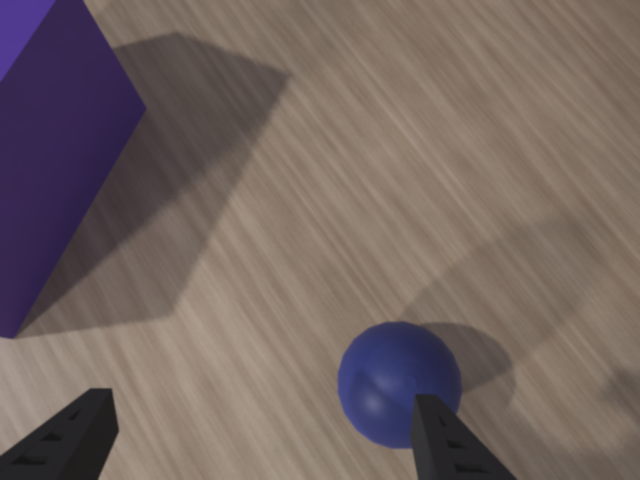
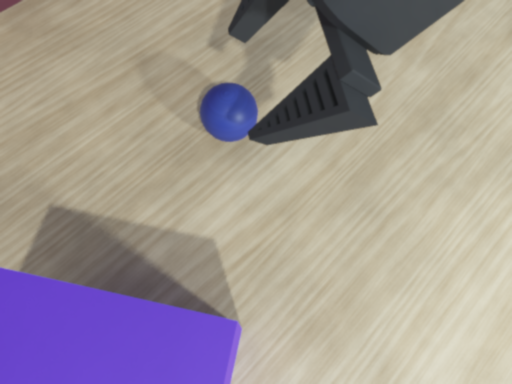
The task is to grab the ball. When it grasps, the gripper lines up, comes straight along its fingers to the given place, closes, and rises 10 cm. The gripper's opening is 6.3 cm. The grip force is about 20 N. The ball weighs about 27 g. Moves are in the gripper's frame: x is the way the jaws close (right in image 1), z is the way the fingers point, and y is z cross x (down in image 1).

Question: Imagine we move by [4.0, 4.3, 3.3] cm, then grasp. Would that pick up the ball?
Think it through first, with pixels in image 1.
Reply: Open fingertips: [307, 447] and [513, 450]
Their height above the table: 4.7 cm
Way in: clear.
Between the pads: nothing. They close 0.9 cm short of it.
Answer: No
